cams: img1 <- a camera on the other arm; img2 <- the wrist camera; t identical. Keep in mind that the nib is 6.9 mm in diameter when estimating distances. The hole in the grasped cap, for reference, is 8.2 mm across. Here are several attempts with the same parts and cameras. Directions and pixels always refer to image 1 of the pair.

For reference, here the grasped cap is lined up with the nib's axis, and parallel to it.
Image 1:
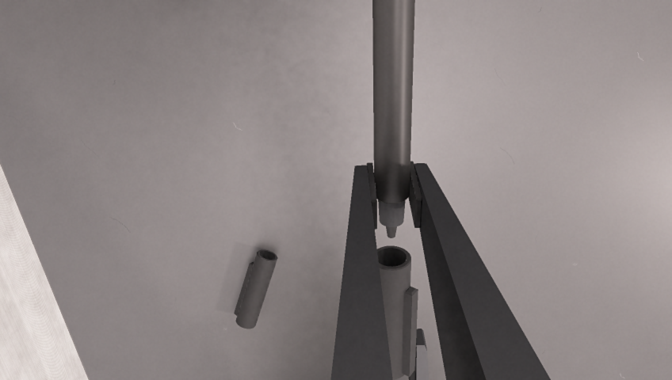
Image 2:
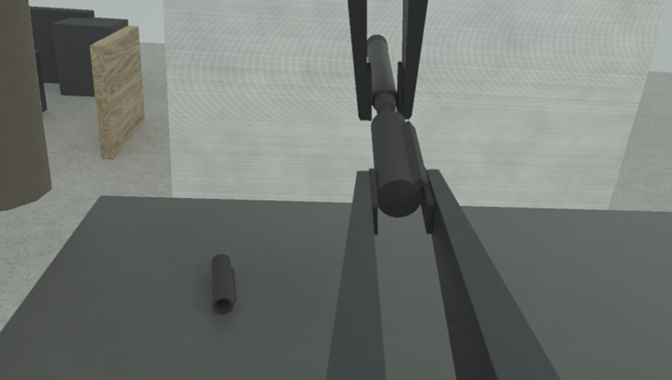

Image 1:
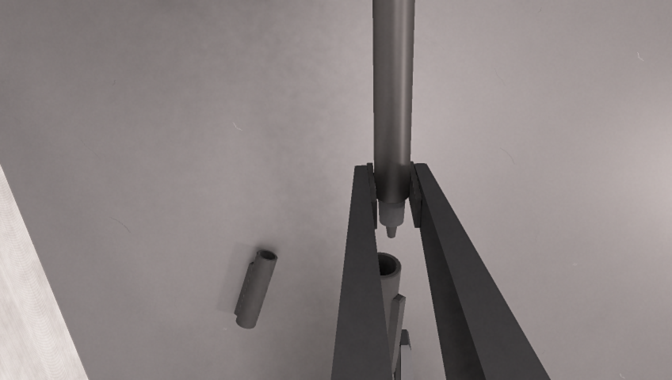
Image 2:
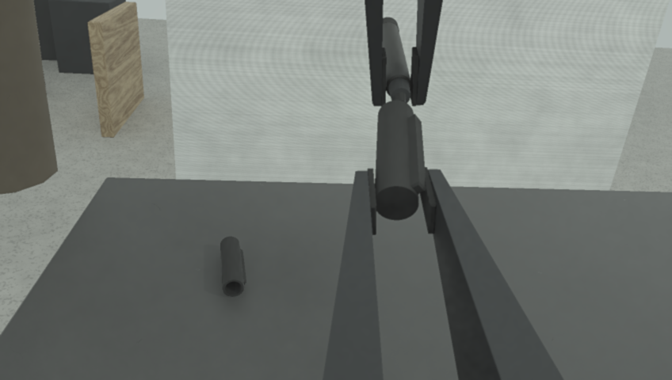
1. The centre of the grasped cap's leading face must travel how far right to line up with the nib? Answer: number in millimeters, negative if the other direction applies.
2.6
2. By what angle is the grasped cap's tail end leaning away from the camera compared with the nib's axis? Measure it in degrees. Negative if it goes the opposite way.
4
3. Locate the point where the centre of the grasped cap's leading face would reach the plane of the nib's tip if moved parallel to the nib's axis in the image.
(381, 237)

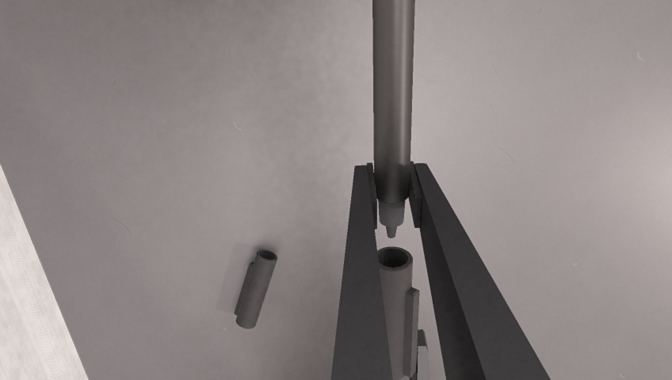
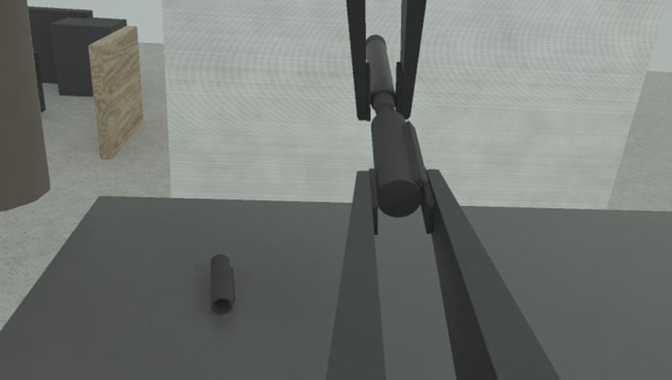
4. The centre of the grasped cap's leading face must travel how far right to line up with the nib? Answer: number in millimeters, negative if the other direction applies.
-0.4
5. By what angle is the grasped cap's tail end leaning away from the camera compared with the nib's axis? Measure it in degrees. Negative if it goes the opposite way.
0
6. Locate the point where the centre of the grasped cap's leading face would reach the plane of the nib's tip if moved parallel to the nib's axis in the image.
(392, 236)

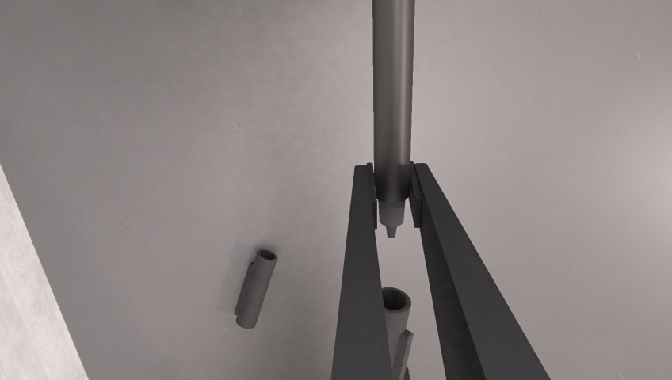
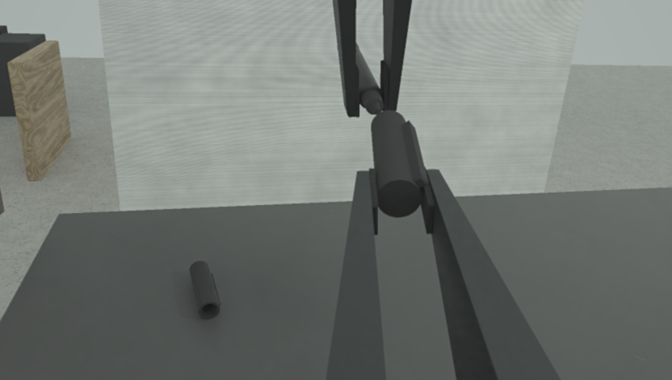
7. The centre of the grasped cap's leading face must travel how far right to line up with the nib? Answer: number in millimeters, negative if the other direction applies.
-0.3
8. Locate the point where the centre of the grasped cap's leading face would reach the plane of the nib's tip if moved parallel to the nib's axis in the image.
(392, 243)
